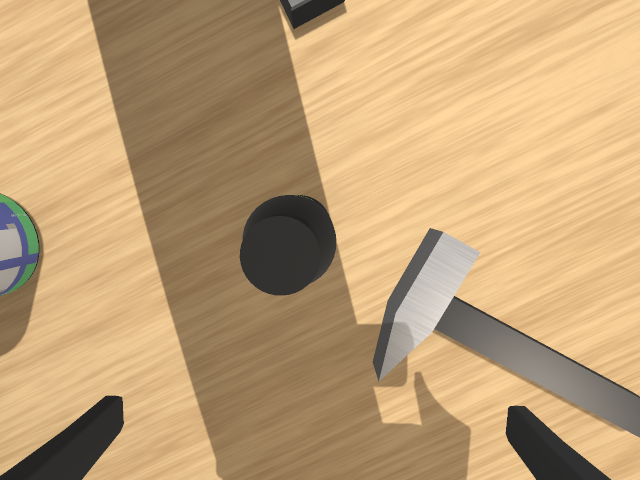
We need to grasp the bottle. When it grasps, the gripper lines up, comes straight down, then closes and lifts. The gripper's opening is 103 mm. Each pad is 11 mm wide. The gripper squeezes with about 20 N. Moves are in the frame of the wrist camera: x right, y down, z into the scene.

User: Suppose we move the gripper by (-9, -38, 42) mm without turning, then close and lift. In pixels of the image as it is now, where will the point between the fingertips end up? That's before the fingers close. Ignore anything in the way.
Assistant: (293, 262)

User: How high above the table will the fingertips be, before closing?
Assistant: 104 mm

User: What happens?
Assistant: It's held firmly, and lifts cleanly.

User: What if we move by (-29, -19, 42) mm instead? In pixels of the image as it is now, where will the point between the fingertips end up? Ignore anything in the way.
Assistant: (242, 312)

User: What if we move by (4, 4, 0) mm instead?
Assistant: (328, 430)

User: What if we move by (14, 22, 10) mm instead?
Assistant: (362, 472)

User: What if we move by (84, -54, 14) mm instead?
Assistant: (586, 216)
